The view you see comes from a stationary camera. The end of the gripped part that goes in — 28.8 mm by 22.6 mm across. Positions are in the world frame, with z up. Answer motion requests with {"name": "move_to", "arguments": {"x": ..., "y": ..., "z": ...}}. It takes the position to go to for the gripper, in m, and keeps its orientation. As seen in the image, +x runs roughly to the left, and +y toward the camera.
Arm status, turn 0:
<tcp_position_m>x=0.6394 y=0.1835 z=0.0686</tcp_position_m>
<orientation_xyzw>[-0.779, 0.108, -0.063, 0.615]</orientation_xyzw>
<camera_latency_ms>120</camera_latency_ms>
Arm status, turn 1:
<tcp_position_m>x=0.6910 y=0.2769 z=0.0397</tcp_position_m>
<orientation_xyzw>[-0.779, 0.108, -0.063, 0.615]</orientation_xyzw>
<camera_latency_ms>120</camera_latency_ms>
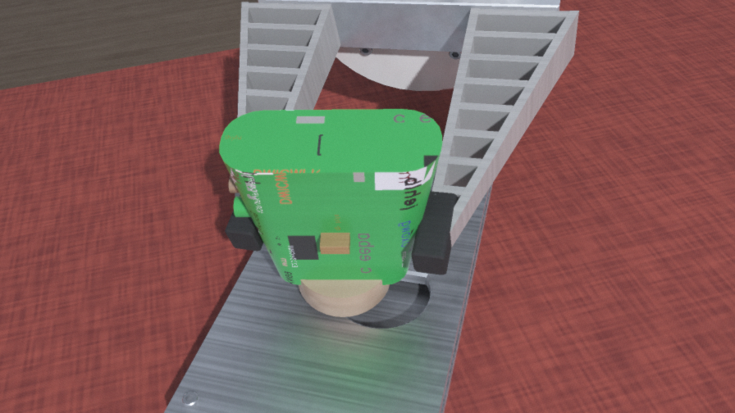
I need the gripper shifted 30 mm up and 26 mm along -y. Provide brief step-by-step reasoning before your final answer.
Now at x=0.6910 y=0.2769 z=0.0397
Move by x=0.0000 y=-0.0260 z=0.0300
x: 0.6910 + 0.0000 = 0.6910
y: 0.2769 - 0.0260 = 0.2509
z: 0.0397 + 0.0300 = 0.0697
So: {"name": "move_to", "arguments": {"x": 0.6910, "y": 0.2509, "z": 0.0697}}

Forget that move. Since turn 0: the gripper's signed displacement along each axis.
x=0.0516 y=0.0934 z=-0.0289

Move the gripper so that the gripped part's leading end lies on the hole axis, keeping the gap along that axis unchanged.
{"name": "move_to", "arguments": {"x": 0.6792, "y": 0.2795, "z": 0.0397}}
